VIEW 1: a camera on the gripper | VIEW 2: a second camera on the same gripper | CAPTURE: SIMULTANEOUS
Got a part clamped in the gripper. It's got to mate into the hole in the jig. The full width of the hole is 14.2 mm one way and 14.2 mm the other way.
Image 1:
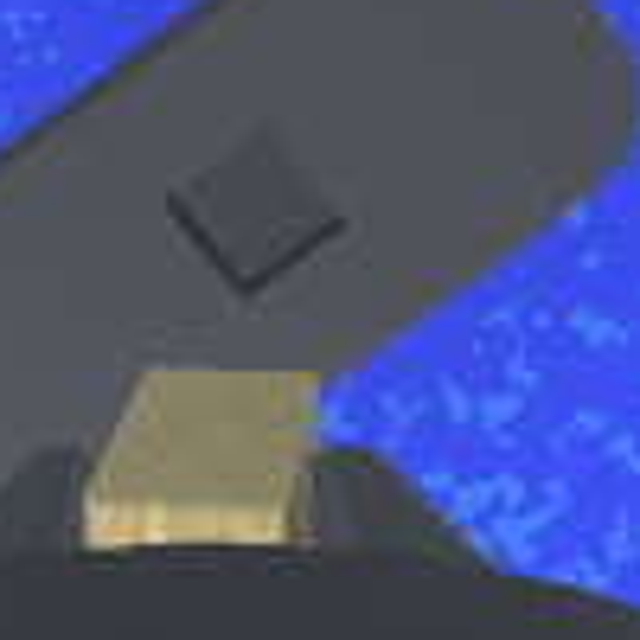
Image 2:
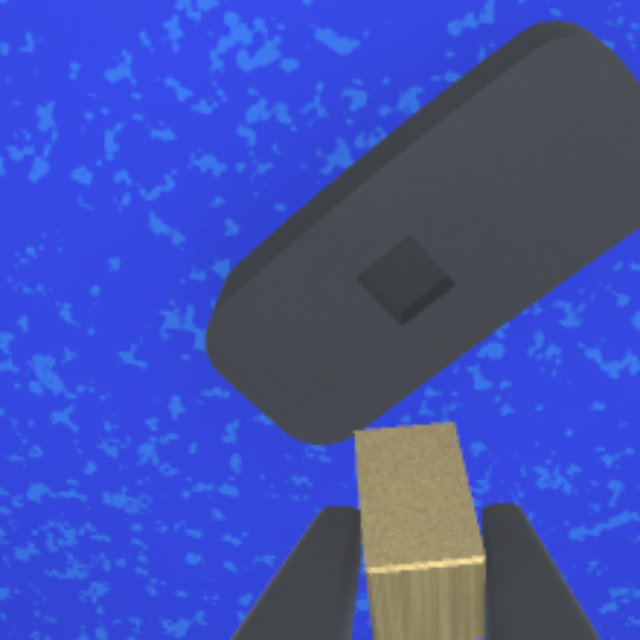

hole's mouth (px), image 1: (254, 215)
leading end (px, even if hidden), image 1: (233, 447)
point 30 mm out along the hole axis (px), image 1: (243, 301)
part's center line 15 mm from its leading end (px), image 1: (209, 521)
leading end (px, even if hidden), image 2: (406, 464)
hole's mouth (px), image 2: (405, 281)
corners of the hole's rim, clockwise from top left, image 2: (354, 278), (410, 234), (456, 284), (401, 326)
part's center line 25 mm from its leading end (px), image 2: (425, 592)
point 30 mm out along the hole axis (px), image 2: (407, 355)
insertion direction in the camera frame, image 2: [-0.08, -0.61, 0.79]
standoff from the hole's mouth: 63.2 mm
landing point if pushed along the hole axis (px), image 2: (402, 275)
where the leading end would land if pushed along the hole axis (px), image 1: (260, 225)
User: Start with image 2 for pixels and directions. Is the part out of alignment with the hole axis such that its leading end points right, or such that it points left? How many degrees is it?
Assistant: left, 4°
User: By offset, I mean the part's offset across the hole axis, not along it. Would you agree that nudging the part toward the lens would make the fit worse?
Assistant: Yes
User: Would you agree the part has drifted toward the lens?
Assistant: Yes
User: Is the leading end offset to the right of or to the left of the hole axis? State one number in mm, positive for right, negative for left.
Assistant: -0.7
